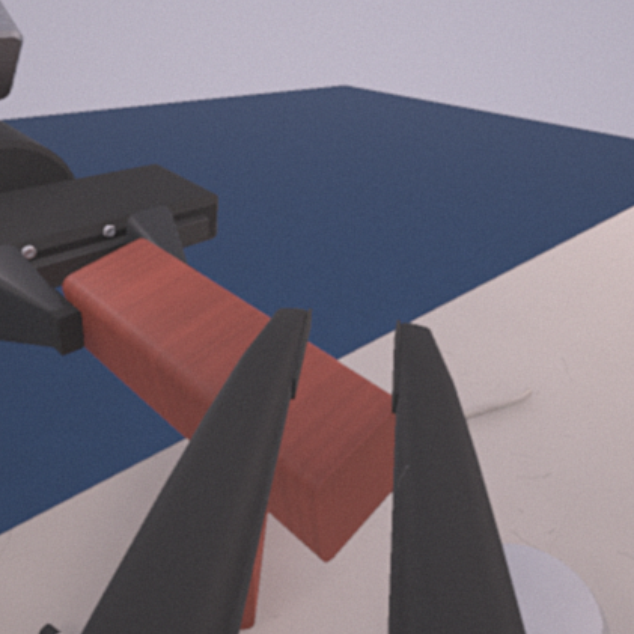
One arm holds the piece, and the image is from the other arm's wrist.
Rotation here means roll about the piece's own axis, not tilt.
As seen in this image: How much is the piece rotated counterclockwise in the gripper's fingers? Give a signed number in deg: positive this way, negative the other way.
13
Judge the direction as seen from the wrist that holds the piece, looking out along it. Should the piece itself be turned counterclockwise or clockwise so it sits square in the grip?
counterclockwise
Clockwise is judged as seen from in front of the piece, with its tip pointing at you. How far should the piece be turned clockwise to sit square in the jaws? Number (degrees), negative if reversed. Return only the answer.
13
